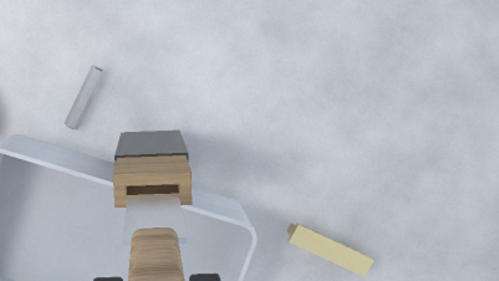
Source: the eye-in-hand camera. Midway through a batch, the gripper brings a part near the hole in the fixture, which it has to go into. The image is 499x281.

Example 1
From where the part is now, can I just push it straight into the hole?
Yes. It's lined up and straight, so slide it straight in.
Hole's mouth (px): (152, 190)
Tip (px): (153, 196)
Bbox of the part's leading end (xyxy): [145, 194, 160, 197]
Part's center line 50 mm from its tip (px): (154, 233)
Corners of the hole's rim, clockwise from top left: (126, 186), (179, 184), (179, 193), (126, 195)
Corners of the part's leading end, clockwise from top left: (145, 195), (160, 194), (160, 196), (145, 197)
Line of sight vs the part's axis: 15.4°
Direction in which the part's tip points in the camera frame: [0.00, -0.19, 0.98]

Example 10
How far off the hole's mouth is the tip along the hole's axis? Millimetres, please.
Unclear from nearly end-on: probably 0 to 16 mm. A look from the side would settle it.
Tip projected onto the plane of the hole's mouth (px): (152, 190)
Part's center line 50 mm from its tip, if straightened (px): (154, 233)
